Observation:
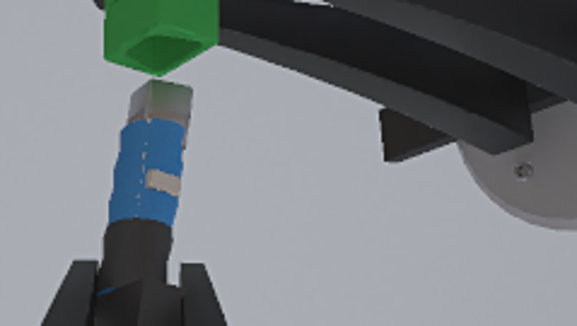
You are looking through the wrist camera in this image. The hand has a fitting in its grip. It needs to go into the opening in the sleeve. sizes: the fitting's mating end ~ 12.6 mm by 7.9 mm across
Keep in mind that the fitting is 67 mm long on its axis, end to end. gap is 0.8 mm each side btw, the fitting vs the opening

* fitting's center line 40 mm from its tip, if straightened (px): (155, 314)
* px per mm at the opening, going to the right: 5.8
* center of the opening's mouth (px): (159, 52)
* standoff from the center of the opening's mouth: 5.3 mm
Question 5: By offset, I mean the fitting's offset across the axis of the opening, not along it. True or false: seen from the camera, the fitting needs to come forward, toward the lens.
True
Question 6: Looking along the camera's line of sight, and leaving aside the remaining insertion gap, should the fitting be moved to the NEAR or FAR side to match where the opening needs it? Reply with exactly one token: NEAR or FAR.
NEAR
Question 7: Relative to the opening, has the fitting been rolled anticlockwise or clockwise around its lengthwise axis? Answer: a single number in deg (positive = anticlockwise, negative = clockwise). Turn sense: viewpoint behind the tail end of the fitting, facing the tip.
7
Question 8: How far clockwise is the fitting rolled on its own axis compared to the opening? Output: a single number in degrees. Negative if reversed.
-7
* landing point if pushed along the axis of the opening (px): (159, 65)
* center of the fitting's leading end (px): (159, 93)
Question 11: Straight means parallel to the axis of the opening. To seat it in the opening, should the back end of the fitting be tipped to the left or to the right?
right
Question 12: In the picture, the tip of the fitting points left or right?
right
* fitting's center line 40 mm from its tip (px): (127, 308)
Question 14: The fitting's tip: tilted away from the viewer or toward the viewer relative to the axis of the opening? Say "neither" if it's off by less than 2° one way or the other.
away
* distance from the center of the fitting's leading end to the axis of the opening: 5.3 mm
